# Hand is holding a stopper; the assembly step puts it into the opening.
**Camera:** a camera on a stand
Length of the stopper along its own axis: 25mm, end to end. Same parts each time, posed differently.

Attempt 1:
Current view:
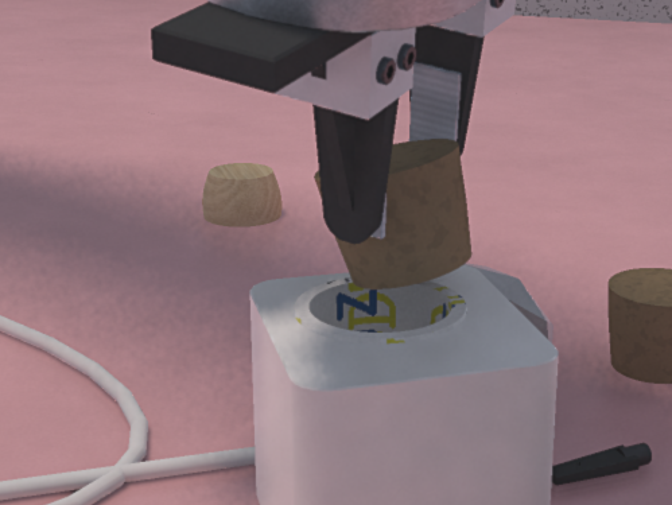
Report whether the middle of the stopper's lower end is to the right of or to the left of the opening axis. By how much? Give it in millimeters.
6.8 mm right
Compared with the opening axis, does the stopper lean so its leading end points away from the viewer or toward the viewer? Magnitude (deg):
3° toward
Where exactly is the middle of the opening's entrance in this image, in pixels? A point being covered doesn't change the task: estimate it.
[380, 305]
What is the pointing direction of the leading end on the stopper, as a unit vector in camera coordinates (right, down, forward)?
[0.20, 0.94, 0.28]

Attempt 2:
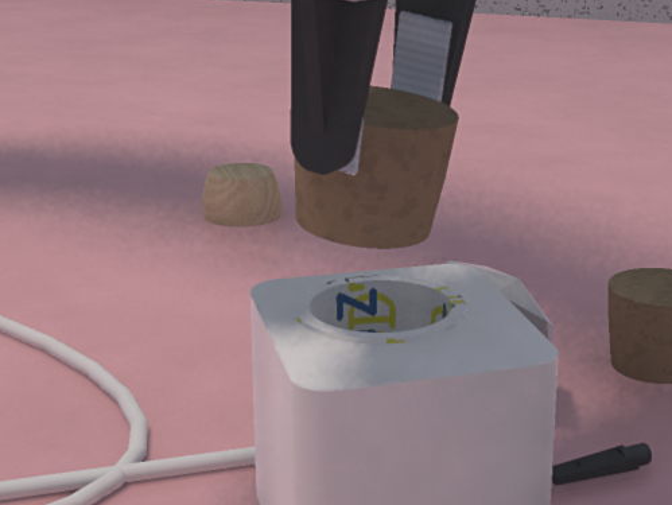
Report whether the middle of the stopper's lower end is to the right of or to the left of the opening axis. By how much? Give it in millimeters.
3.7 mm left
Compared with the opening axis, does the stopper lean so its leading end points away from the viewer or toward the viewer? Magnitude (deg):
2° away
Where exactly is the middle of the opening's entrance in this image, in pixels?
[380, 305]
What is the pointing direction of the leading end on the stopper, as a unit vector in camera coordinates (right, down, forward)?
[-0.16, 0.93, 0.33]

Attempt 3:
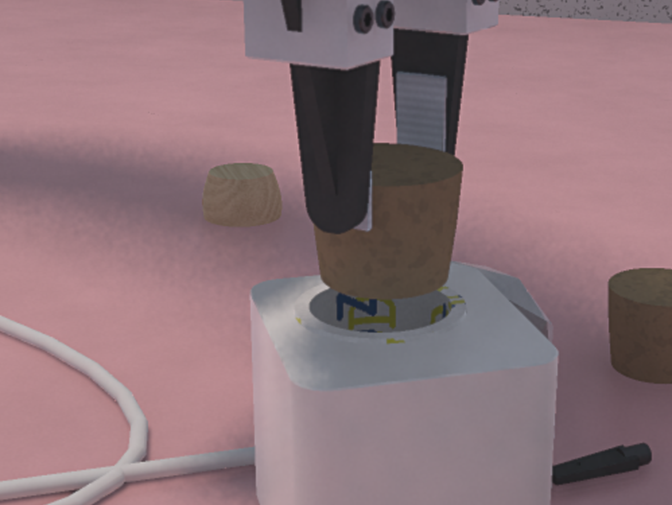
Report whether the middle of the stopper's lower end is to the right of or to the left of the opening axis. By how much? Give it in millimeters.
0.8 mm right
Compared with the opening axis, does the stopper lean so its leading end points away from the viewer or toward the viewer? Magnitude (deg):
1° away
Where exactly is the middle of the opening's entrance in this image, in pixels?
[380, 305]
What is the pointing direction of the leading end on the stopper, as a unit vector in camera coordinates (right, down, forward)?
[-0.05, 0.94, 0.34]

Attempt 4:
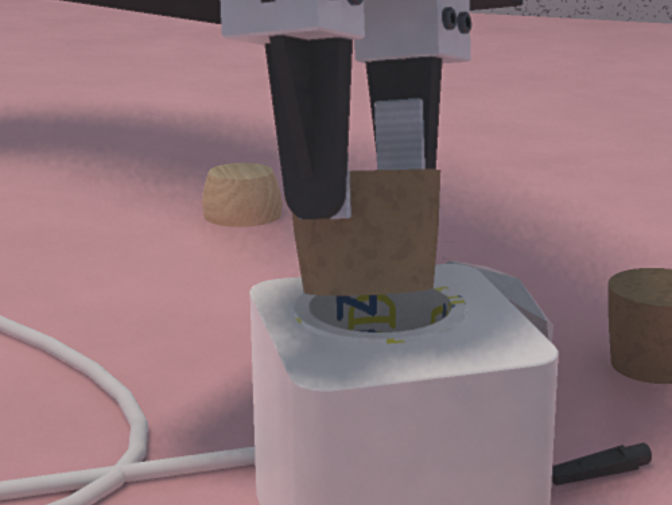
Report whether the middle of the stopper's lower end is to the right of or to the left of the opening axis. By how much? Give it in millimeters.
2.5 mm left
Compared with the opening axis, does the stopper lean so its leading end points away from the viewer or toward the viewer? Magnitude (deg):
17° toward
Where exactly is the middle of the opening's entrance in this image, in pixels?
[380, 305]
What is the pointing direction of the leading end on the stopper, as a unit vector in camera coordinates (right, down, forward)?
[0.03, 1.00, 0.04]

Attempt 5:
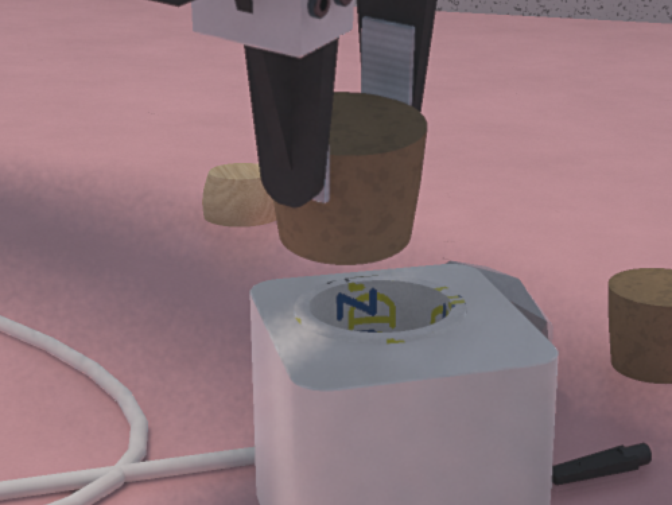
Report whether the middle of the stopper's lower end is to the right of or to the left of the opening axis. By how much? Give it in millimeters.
7.5 mm left
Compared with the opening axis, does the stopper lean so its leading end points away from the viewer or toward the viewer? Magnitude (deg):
10° away
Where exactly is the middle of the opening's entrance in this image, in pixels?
[380, 305]
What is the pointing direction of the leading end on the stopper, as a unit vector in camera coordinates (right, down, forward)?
[-0.08, 0.88, 0.47]

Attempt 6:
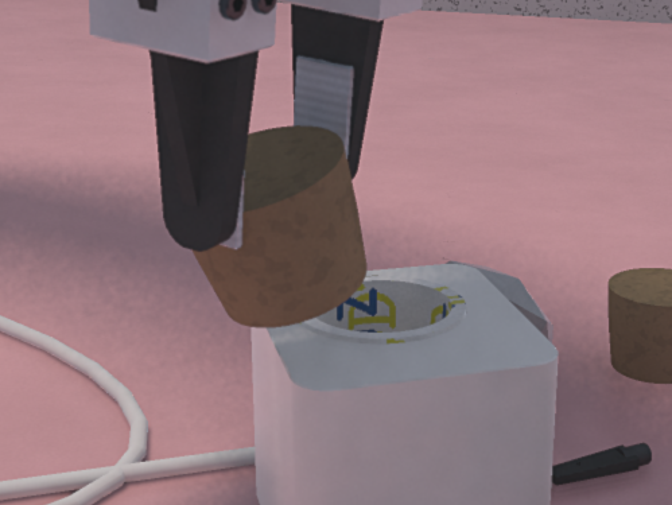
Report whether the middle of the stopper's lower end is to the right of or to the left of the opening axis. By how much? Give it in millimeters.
16.8 mm left
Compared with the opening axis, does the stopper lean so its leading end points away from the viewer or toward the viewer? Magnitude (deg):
11° away
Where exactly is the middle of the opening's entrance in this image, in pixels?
[380, 305]
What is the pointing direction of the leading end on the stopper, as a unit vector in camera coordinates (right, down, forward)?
[0.19, 0.84, 0.51]

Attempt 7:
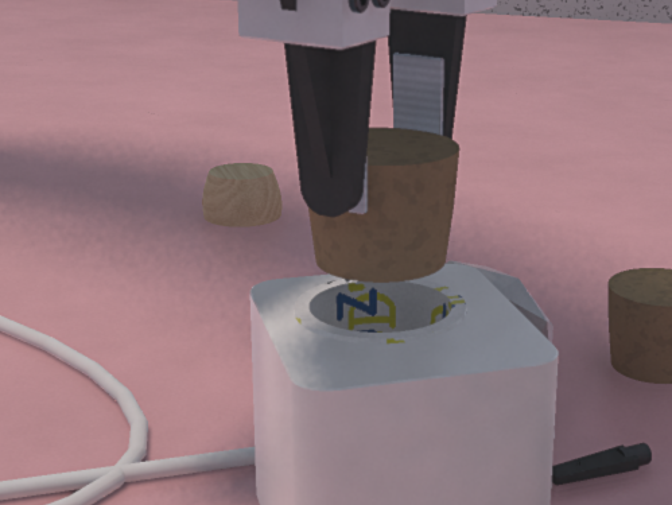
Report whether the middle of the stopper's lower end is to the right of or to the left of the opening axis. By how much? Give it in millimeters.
0.0 mm
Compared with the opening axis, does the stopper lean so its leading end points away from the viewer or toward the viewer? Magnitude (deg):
0°
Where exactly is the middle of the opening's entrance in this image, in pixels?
[380, 305]
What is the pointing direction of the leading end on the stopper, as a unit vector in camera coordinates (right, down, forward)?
[-0.04, 0.95, 0.32]

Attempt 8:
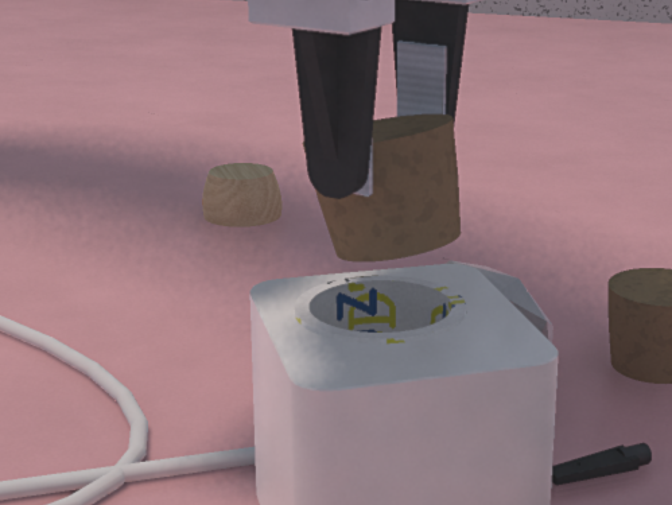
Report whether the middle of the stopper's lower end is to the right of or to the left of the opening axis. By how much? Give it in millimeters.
3.8 mm right
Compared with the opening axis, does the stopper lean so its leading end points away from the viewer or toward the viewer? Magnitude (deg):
5° toward
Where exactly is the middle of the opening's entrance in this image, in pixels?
[380, 305]
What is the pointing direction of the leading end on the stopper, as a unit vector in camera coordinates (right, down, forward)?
[0.15, 0.96, 0.25]
